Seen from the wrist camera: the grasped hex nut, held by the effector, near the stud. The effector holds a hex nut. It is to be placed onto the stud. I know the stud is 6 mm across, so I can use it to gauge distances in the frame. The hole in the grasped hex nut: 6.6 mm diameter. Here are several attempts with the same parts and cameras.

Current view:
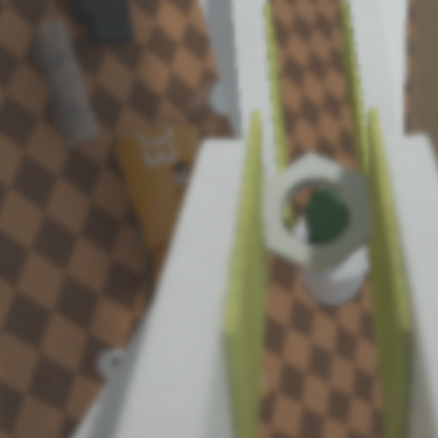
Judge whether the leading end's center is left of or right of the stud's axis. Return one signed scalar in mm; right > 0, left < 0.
-1.6

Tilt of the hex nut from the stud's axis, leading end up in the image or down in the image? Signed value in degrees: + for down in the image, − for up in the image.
0
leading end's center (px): [316, 219]
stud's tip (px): [333, 213]

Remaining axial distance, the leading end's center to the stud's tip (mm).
Can't tell exactly from nearly end-on: probably 0 to 10 mm. A look from the side would help.

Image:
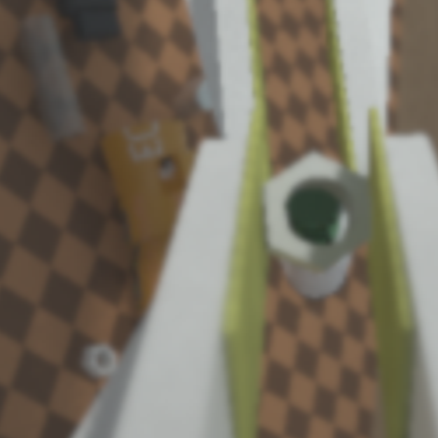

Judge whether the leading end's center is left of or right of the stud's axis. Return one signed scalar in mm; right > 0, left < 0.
0.0

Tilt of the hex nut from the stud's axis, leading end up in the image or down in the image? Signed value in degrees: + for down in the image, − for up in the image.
0
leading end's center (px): [313, 219]
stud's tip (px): [312, 198]

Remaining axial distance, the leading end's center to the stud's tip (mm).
Can't tell exactly from nearly end-on: probably 0 to 8 mm. A look from the side would help.

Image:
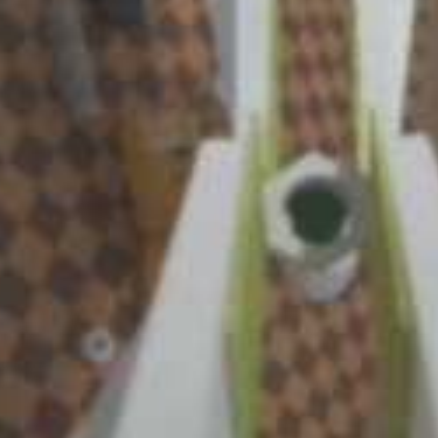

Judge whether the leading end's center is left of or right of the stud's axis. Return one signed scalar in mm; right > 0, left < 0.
-0.2

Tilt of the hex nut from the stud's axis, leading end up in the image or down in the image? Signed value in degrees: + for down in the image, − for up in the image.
1
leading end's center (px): [315, 219]
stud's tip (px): [317, 205]

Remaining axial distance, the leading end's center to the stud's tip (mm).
Can't tell exactly from nearly end-on: probably 0 to 8 mm. A look from the side would help.

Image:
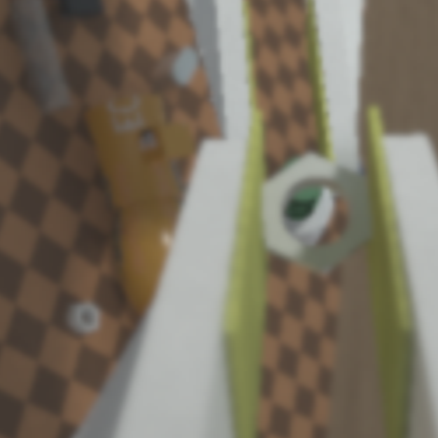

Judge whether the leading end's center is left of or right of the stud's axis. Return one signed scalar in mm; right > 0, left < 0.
0.6

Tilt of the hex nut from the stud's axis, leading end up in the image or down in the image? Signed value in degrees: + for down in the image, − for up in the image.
2
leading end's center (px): [316, 219]
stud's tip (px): [302, 178]

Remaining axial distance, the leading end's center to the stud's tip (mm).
Can't tell exactly from nearly end-on: probably 21 to 33 mm. A look from the side would help.

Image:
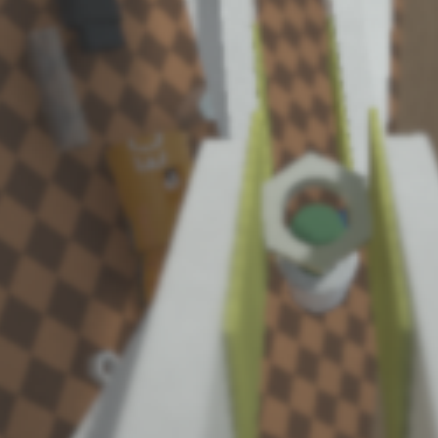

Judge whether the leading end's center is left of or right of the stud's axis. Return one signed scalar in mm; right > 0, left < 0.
0.0

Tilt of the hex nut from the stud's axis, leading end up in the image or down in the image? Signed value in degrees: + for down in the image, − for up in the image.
0
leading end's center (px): [316, 219]
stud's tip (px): [316, 231]

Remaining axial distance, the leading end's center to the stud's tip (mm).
Can't tell exactly from nearly end-on: probably 4 to 15 mm. A look from the side would help.

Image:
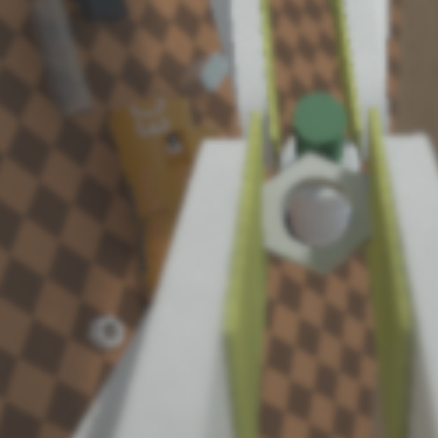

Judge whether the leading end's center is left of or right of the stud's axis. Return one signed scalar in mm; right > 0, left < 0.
-0.1

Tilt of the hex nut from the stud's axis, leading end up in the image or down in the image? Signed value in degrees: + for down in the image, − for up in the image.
0
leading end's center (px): [318, 219]
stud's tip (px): [319, 117]
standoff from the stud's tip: 6.0 mm
